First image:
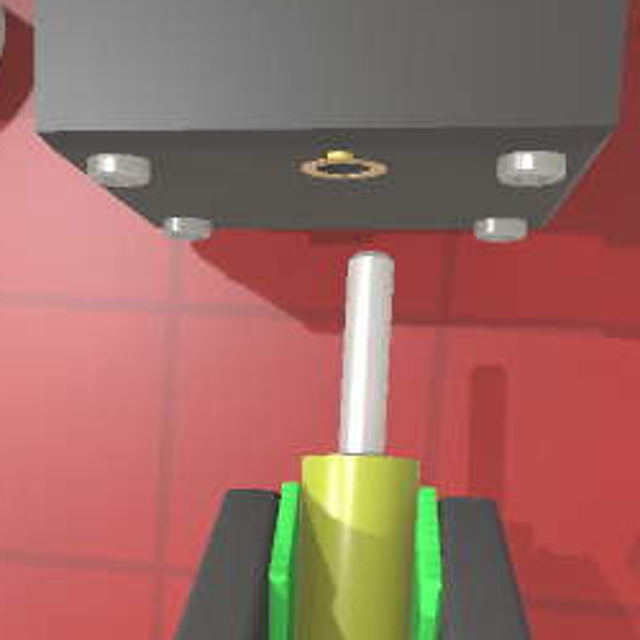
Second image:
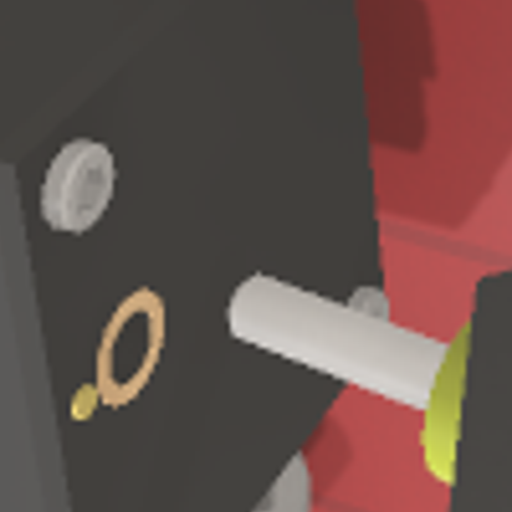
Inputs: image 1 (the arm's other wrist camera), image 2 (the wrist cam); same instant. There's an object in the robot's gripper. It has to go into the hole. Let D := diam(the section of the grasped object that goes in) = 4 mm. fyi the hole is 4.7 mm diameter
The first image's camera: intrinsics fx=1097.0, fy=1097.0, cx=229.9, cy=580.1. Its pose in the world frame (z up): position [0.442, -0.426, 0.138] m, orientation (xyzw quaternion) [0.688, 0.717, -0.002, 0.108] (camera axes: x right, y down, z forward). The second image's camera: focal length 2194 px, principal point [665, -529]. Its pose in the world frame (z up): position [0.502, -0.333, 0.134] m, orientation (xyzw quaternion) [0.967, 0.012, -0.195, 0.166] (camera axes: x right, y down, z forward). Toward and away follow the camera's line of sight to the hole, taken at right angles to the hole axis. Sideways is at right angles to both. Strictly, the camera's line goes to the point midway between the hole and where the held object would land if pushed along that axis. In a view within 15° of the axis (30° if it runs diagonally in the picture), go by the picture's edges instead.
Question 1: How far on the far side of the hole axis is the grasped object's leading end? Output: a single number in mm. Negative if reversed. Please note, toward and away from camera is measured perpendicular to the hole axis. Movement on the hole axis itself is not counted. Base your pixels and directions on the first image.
+3.5

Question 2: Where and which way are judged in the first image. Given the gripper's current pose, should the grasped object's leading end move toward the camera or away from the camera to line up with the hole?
toward

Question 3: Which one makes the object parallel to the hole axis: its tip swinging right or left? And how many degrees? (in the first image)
0°

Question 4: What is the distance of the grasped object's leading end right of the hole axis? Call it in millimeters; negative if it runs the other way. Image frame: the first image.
+2.7

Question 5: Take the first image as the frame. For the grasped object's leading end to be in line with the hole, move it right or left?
left

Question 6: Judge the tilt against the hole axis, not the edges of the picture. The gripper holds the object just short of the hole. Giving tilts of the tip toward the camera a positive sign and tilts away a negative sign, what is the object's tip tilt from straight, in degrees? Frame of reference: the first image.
-7°

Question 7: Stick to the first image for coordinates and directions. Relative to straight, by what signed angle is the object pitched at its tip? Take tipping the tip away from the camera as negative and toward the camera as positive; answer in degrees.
-7°
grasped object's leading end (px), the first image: [371, 255]
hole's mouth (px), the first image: [343, 168]
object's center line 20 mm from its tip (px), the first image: [359, 482]
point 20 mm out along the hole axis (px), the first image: [333, 408]
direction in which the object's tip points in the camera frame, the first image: [0.05, -1.00, -0.04]
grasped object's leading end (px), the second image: [242, 303]
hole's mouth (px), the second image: [130, 347]
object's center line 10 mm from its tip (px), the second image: [366, 351]
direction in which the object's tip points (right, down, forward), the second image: [-0.87, -0.12, 0.47]
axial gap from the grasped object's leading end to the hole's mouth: 6.6 mm
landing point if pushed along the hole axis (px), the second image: [158, 280]
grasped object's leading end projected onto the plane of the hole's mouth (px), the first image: [375, 177]
